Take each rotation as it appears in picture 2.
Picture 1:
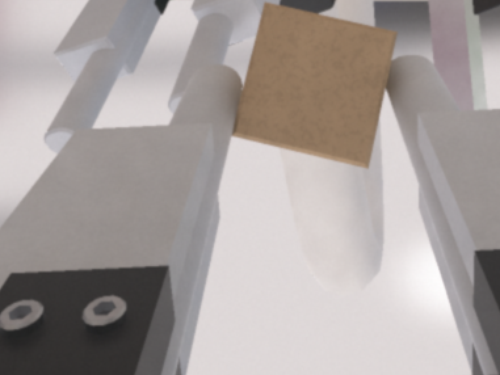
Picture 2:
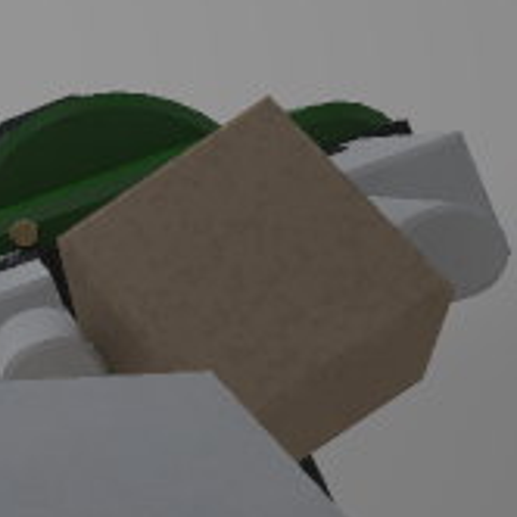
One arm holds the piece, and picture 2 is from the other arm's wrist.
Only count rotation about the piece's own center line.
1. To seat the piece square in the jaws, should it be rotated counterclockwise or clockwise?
Clockwise
